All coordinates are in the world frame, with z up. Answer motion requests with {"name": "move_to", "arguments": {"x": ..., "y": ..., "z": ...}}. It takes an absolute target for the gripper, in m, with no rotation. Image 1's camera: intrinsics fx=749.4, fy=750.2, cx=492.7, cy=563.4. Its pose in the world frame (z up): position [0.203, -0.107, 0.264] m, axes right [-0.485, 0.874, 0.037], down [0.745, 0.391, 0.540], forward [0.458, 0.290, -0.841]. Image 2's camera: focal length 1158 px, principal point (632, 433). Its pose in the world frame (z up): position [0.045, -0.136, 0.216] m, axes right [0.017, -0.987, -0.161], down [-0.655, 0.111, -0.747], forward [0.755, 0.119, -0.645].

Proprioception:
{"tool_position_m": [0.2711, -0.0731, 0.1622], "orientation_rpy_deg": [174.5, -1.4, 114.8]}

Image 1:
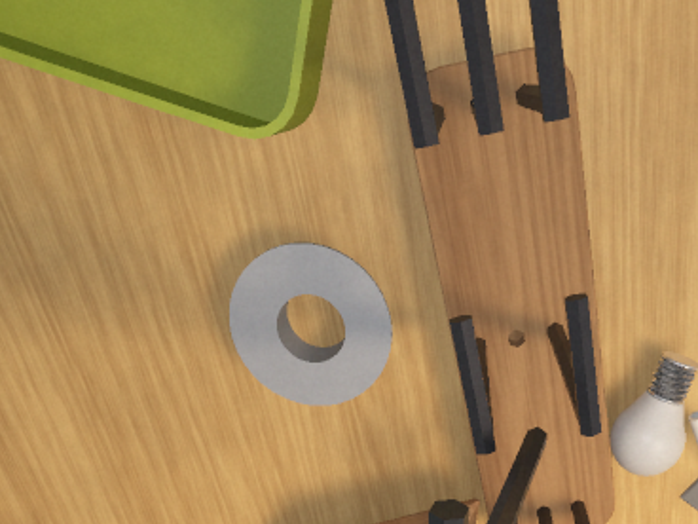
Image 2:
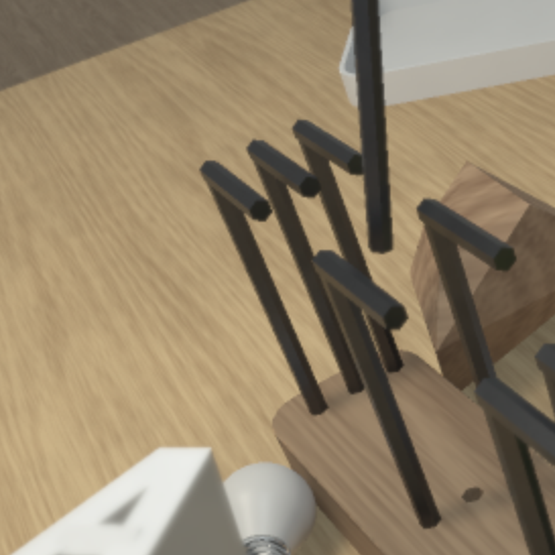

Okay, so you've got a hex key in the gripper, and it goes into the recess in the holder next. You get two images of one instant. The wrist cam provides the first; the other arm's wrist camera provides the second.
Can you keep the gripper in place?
{"name": "move_to", "arguments": {"x": 0.2711, "y": -0.0731, "z": 0.1622}}
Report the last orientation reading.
[174.5, -1.4, 114.8]
